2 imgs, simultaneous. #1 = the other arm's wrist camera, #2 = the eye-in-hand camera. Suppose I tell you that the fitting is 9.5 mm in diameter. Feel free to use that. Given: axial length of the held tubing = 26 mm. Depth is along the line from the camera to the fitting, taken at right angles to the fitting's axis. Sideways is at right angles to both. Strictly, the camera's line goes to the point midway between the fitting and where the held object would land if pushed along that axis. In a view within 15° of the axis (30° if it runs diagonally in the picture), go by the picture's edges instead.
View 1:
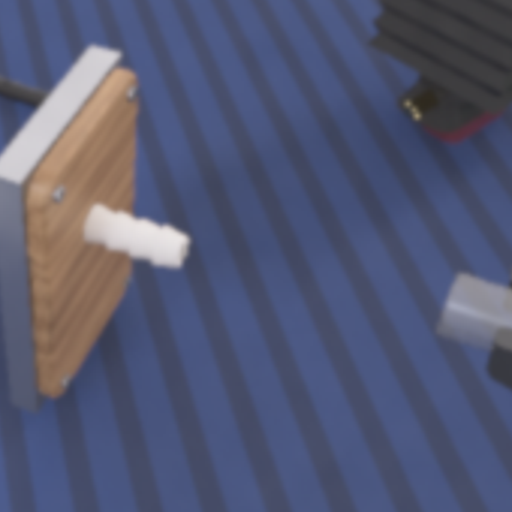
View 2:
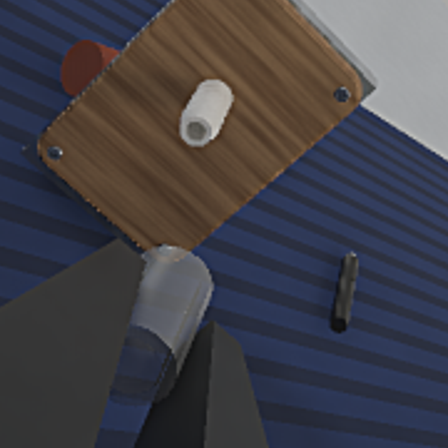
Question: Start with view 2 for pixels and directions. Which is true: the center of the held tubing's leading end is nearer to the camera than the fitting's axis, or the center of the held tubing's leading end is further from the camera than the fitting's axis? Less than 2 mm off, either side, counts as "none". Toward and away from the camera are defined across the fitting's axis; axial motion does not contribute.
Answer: none
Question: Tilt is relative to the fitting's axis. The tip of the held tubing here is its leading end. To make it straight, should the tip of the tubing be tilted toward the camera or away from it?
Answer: The tip should be tilted 2° toward the camera.
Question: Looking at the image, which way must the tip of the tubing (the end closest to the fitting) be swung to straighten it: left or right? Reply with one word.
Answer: left
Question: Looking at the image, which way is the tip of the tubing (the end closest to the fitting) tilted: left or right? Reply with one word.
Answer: right
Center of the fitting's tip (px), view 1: (181, 252)
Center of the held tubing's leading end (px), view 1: (447, 303)
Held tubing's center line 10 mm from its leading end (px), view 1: (494, 319)
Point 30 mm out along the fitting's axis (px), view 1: (305, 292)
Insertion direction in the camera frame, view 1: [-0.88, -0.30, 0.36]
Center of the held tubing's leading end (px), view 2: (172, 282)
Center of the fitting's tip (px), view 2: (195, 131)
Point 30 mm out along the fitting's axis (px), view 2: (166, 186)
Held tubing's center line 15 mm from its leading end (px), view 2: (148, 327)
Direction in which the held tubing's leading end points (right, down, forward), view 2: [0.07, -0.37, 0.93]
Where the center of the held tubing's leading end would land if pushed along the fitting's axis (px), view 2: (227, 150)
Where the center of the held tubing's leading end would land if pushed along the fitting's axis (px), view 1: (195, 224)
